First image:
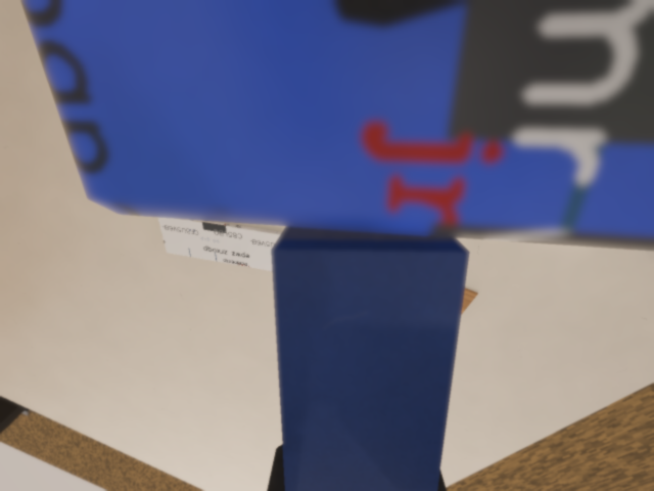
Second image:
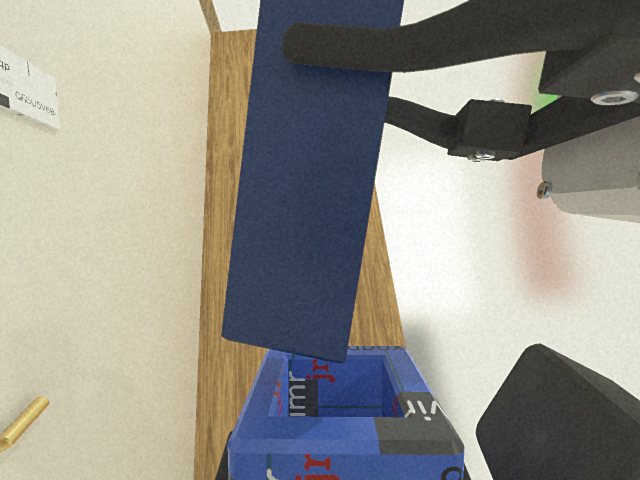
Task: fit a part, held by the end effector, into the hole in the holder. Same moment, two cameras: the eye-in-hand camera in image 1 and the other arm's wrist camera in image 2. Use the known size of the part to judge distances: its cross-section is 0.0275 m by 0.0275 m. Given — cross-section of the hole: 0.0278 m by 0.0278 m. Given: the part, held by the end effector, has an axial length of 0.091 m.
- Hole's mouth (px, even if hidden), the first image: x=373, y=164
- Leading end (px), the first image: x=363, y=219
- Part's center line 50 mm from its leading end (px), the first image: x=357, y=438
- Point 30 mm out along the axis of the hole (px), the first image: x=363, y=338
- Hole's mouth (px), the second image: x=336, y=380
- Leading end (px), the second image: x=295, y=330
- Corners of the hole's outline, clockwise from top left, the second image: x=287, y=356, x=382, y=356, x=405, y=414, x=273, y=413
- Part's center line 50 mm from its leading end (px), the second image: x=323, y=130
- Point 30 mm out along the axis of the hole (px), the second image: x=336, y=262
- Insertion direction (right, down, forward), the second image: [0.00, 1.00, 0.08]
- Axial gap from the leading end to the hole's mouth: 12 mm
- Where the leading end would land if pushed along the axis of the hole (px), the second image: x=295, y=377
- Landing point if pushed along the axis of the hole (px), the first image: x=367, y=148
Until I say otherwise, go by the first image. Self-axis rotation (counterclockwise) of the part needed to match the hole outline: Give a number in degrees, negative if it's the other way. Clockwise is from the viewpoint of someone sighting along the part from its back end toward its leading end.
7
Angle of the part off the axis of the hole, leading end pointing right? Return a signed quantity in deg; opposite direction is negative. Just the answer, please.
-1
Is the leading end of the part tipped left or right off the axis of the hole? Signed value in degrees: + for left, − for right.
1
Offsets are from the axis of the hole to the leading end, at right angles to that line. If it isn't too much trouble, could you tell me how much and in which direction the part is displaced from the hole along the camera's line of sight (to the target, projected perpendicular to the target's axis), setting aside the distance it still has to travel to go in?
11 mm away from the camera
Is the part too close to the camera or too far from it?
Too far
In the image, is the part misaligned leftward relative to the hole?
Yes
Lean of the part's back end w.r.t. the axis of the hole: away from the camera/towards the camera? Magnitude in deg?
Towards, 9 deg
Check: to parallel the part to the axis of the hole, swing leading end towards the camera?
Yes
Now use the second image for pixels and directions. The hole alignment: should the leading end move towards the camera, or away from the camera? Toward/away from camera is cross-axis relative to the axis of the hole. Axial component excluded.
Towards
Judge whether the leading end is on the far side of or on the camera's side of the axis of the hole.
Far side
